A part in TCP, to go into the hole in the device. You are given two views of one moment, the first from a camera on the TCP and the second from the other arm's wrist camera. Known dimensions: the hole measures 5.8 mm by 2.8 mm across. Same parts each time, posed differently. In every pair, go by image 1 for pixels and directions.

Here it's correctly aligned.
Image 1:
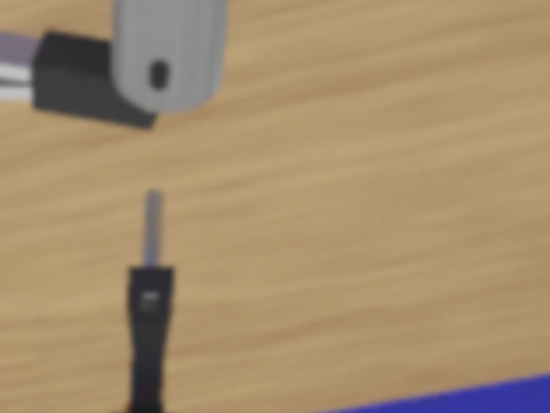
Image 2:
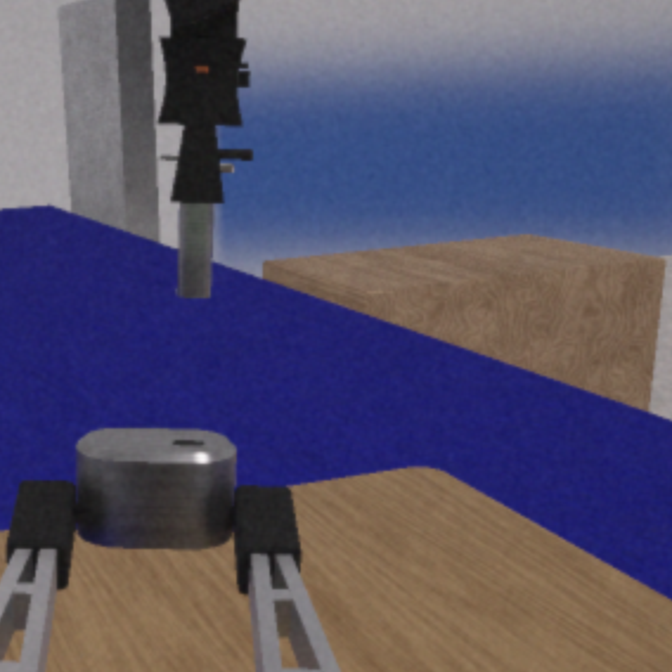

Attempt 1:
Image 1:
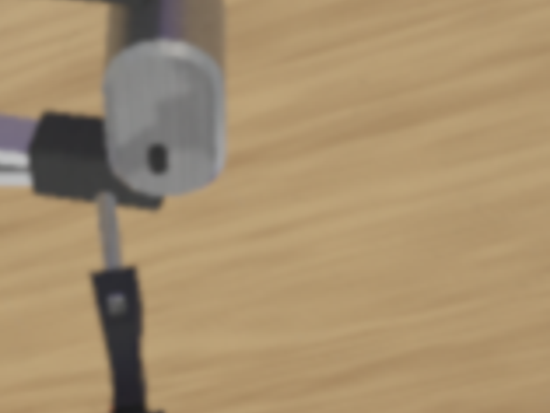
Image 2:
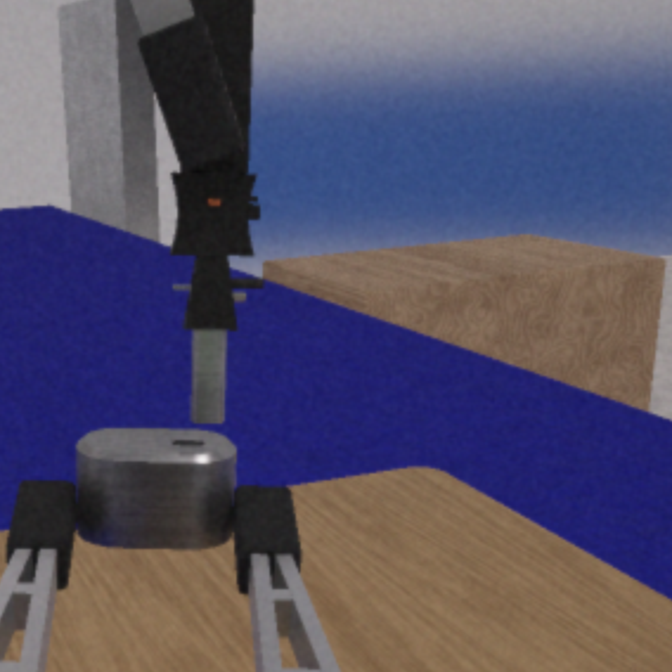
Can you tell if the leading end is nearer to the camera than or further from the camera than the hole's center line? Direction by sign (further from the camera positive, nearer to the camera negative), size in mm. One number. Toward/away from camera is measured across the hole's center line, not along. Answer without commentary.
3

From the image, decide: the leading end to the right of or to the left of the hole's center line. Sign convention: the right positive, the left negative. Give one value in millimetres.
-7

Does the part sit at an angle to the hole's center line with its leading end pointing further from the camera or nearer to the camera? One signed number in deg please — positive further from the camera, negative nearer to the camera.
1

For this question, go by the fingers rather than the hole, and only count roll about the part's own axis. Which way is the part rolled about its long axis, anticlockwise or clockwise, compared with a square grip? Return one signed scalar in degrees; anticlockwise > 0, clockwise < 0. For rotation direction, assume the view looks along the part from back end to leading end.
8

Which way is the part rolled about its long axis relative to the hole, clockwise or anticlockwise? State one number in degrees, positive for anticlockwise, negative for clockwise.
3

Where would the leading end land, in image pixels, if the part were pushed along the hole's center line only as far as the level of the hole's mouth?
(108, 175)

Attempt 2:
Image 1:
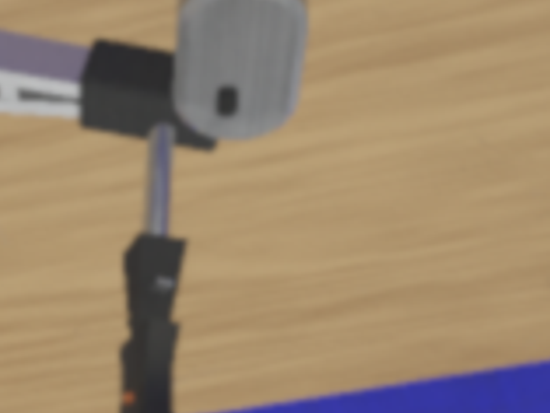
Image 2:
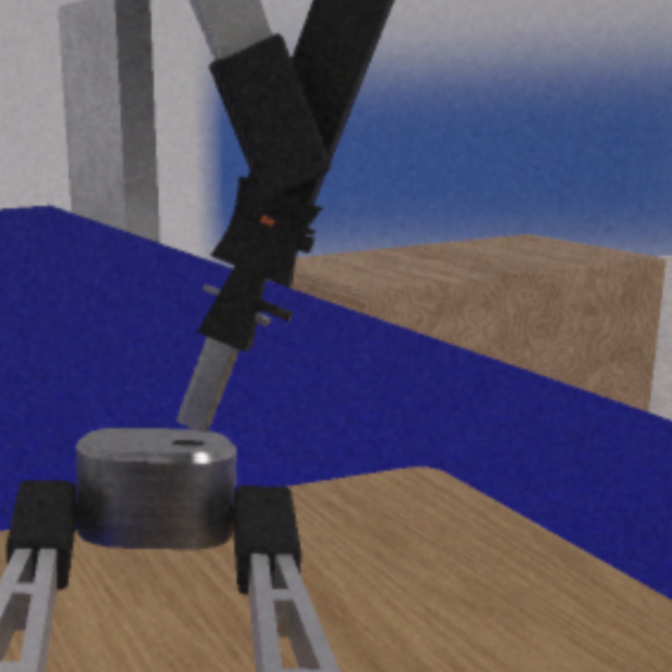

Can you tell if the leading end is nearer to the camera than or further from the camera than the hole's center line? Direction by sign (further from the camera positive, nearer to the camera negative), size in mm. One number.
0

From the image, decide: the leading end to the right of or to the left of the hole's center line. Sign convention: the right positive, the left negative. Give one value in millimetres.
-8

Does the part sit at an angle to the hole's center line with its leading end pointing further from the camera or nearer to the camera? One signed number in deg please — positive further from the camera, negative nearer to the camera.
-18

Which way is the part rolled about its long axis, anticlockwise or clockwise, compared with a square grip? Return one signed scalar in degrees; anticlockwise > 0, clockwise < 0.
-15

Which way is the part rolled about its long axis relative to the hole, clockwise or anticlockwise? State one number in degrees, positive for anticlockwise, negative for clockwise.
-15

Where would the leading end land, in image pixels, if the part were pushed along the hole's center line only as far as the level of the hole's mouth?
(162, 100)

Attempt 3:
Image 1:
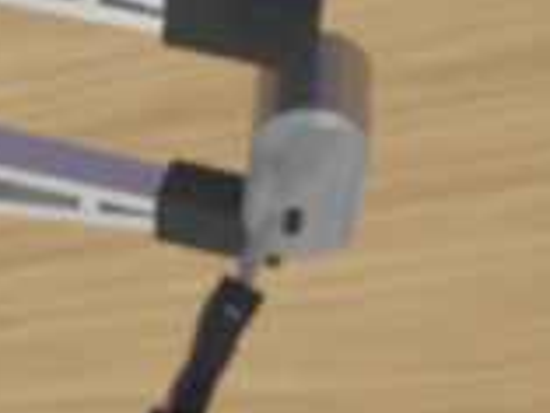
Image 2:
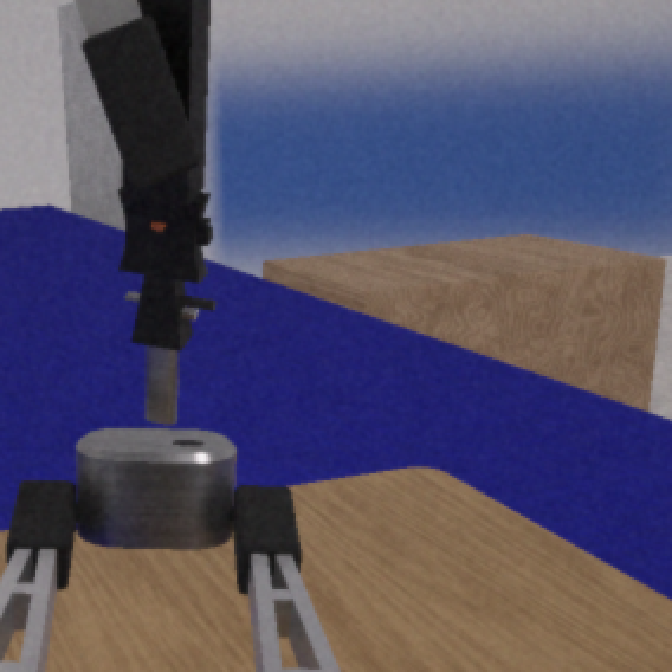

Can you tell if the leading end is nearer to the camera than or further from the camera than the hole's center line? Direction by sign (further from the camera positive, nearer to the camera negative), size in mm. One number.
-5

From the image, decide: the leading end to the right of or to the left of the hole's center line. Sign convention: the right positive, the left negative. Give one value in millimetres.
-3

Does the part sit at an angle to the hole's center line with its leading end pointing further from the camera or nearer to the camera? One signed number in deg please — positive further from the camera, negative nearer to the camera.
1

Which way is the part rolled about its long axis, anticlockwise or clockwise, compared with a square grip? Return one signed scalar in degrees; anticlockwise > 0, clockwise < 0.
-19

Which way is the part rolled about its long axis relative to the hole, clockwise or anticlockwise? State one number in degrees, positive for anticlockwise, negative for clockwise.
-19

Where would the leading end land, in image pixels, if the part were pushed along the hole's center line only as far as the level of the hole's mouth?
(272, 195)
